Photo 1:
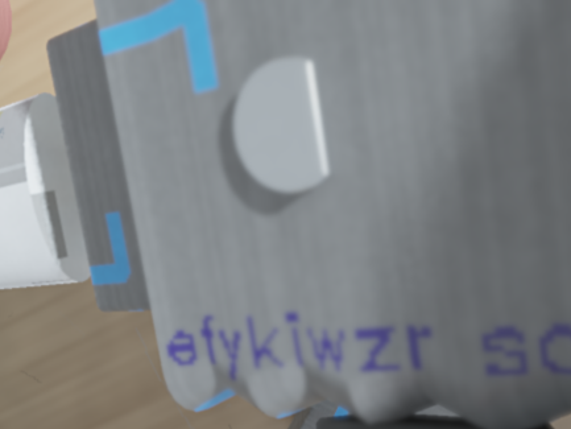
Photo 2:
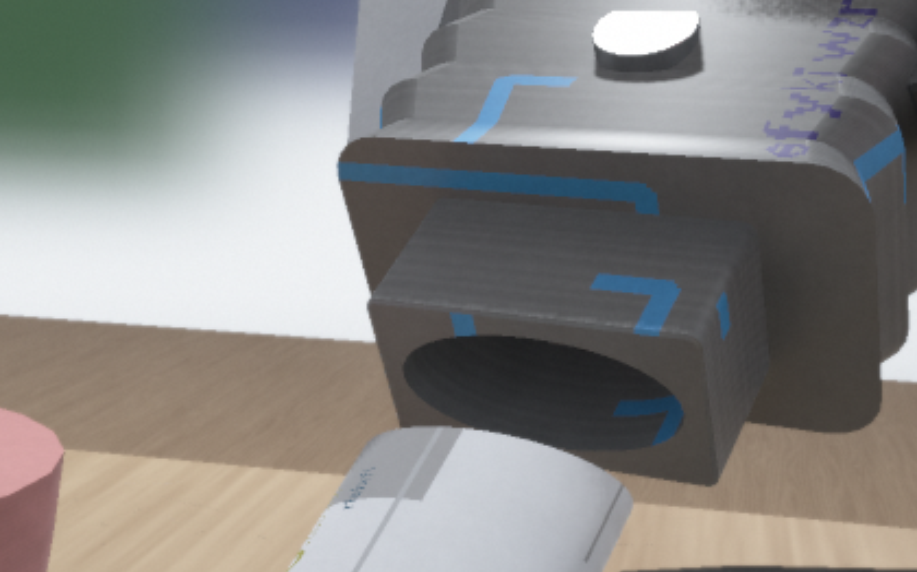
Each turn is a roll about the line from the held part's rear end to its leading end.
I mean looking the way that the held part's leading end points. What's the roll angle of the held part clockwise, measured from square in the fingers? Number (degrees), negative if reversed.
-15

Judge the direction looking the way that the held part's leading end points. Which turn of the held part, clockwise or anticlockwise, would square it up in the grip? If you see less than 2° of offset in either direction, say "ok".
clockwise

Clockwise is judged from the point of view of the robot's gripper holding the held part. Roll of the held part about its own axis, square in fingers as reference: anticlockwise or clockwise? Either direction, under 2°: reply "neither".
anticlockwise

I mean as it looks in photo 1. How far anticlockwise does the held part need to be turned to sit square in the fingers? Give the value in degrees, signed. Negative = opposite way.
-15
